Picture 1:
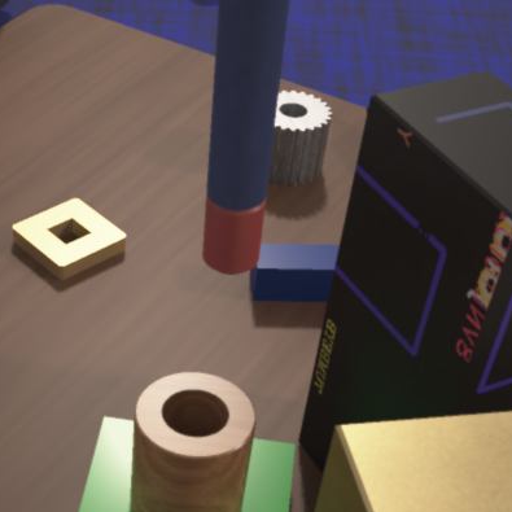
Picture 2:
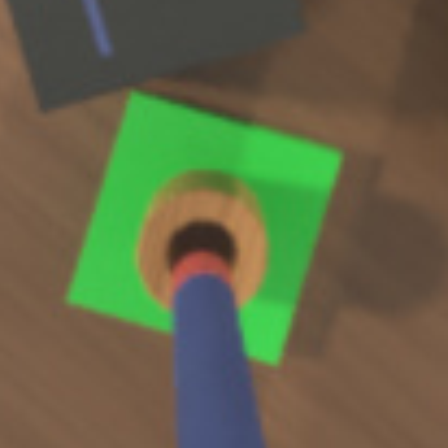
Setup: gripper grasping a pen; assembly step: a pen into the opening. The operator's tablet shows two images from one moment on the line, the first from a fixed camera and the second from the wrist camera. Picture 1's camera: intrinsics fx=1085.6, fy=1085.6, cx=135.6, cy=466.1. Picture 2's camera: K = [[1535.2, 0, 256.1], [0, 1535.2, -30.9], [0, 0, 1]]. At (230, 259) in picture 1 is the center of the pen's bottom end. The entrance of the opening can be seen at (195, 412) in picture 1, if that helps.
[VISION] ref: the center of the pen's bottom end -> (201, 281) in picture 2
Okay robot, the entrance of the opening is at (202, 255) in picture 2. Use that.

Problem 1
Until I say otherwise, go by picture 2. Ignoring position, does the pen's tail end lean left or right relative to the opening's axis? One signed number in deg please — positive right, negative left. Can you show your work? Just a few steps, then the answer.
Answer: Leading end at (201, 281)
50 mm back along its center line: (212, 373)
If it were straight, that would be at (195, 360)
The difference has a component of 16.6 px right
At about 7.34 px/mm, that's 16.6 / 7.34 = 2.3 mm
Its tail end leans asin(2.3 / 50) = 3° that way, so its leading end points left
Answer: 3

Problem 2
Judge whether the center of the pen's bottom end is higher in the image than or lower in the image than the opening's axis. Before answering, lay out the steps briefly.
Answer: Leading end at (201, 281), opening at (202, 255)
Gap along the axis ≈ 39.4 mm
Pushed straight in, it lands at (204, 237)
Its miss has a component of 17.4 px up in the image
Scale that way ≈ 5.13 px/mm
Offset = 17.4 / 5.13 = 3.4 mm
Answer: Higher

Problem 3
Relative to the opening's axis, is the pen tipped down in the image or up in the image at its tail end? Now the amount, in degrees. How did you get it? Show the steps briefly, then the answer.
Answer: Leading end at (201, 281)
50 mm back along its center line: (212, 373)
If it were straight, that would be at (195, 360)
The difference has a component of 13.2 px down in the image
At about 7.31 px/mm, that's 13.2 / 7.31 = 1.8 mm
Its tail end leans asin(1.8 / 50) = 2° that way, so its leading end points up in the image
Answer: Down, 2°
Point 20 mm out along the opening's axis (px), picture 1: (203, 340)
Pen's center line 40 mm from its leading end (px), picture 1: (249, 55)
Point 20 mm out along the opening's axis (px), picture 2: (200, 277)
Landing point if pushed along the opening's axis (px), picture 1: (211, 413)

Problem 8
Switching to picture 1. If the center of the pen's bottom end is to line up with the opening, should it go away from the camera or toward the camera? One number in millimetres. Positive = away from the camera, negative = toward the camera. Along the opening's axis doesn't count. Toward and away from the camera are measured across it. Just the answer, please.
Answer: -0.5
